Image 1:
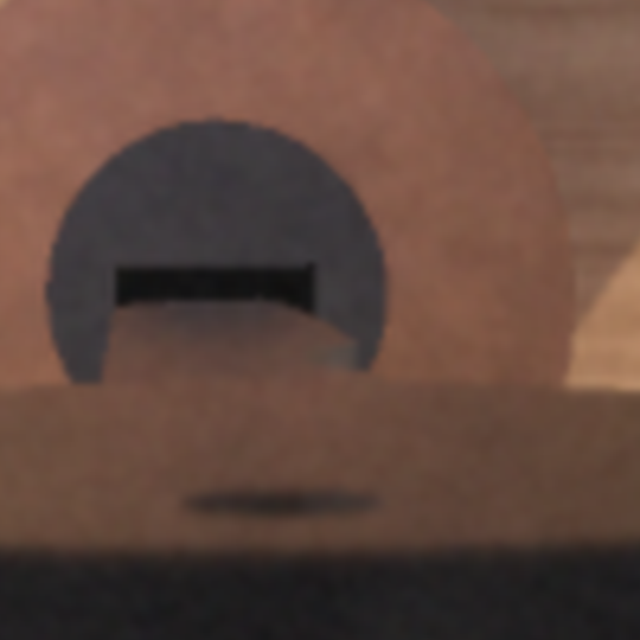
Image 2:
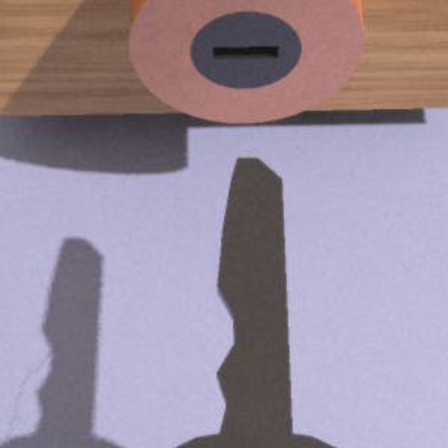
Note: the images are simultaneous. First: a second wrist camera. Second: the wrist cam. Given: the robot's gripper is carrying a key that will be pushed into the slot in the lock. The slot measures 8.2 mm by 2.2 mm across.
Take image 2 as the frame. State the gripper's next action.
It's lined up and straight, so guide it straight in.
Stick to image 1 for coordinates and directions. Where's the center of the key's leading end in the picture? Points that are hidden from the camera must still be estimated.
[227, 327]
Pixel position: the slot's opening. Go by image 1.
[216, 292]
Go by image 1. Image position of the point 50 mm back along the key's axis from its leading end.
[274, 544]
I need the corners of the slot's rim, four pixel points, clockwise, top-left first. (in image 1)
[115, 265], [317, 263], [318, 319], [116, 321]
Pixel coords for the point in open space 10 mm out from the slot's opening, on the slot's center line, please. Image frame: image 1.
[221, 312]
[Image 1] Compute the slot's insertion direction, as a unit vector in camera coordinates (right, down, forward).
[0.02, 0.13, 0.99]
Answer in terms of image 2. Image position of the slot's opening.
[245, 52]
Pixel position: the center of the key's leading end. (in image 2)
[247, 162]
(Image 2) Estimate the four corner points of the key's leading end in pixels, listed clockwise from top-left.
[237, 157], [257, 157], [257, 166], [237, 166]
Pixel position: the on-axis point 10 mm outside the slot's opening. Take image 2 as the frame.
[247, 119]
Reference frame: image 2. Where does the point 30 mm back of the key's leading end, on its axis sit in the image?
[252, 409]
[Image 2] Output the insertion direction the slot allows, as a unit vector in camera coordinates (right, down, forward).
[0.00, -0.93, 0.36]
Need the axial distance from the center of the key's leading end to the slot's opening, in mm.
16.0 mm
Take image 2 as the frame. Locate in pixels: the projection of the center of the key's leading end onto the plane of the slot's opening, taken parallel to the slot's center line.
[244, 52]
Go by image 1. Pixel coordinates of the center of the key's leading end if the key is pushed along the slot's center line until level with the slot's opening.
[219, 292]
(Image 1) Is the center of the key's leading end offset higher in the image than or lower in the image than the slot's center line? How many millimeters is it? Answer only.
0.0 mm
